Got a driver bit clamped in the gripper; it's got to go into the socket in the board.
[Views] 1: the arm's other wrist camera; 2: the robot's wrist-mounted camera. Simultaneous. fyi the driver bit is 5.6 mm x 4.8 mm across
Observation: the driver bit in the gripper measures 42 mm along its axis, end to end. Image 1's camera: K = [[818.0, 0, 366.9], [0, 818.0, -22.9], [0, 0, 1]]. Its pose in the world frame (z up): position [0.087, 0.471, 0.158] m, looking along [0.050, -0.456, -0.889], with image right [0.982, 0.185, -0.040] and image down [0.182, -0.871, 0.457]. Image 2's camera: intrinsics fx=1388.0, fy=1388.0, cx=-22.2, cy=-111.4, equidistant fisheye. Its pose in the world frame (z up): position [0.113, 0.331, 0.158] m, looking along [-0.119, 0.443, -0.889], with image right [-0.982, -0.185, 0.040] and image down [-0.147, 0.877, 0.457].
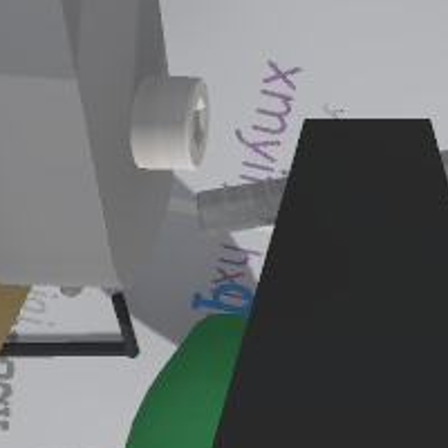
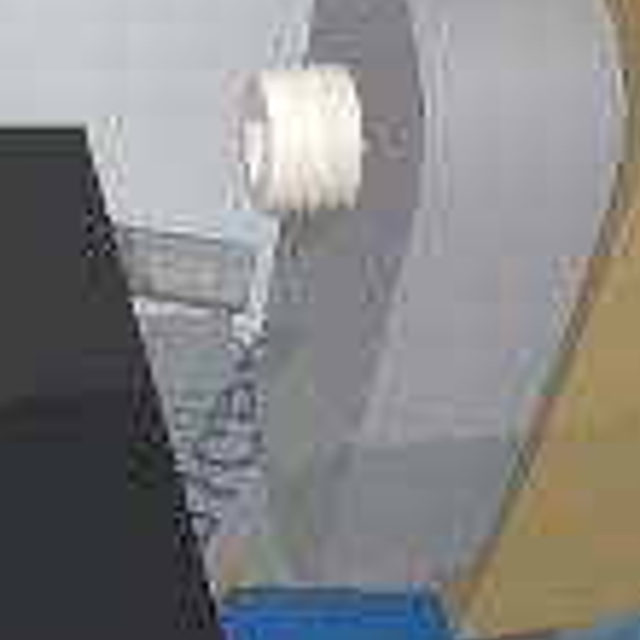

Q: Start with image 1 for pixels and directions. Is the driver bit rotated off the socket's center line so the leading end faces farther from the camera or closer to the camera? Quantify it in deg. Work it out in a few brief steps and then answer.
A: If it were straight, the driver bit would be seen about 77° from end-on
It's seen about 90° from end-on
Its back end leans 90 - 77 = 13° farther from the camera, so its leading end points closer to the camera
So: closer, 13°
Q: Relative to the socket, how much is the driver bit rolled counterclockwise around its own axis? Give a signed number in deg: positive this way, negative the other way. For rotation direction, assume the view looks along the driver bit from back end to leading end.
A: 0
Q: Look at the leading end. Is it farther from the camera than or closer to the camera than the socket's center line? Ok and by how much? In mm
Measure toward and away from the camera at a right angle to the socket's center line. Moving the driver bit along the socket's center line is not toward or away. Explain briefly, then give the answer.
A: Image 1: leading end at (198, 214), socket at (199, 122)
Image 2: leading end at (252, 280), socket at (254, 142)
Let g be the gap along the axis, d the offset away from image 1's camera, and s the offset downward in image 1
s ≈ 11.7 mm
In image 1 it looks 0.5 mm out along the axis: 0.97 g + 0.23 d - 0.01 s = 0.5
In image 2 it looks 10.5 mm across the axis (down is positive): -0.98 d - 0.2 s = 10.5
Solving: g = 3.7 mm, d = -13.1 mm
So: closer, 13.1 mm
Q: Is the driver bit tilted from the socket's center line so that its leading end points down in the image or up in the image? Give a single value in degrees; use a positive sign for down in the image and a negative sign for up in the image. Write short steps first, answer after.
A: Leading end at (198, 214)
10 mm back along its center line: (279, 200)
If it were straight, that would be at (280, 217)
The difference has a component of 15.5 px up in the image
At about 8.44 px/mm, that's 15.5 / 8.44 = 1.8 mm
Its back end leans asin(1.8 / 10) = 10° that way, so its leading end points down in the image
So: 10
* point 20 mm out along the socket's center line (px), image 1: (341, 126)
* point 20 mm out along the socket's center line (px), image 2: (21, 151)
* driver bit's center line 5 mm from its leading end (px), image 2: (187, 270)
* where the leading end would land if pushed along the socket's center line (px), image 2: (300, 277)
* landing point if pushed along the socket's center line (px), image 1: (168, 214)
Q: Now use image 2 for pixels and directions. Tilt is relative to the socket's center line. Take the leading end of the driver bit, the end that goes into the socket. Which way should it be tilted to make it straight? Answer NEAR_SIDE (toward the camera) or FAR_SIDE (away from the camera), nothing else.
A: FAR_SIDE
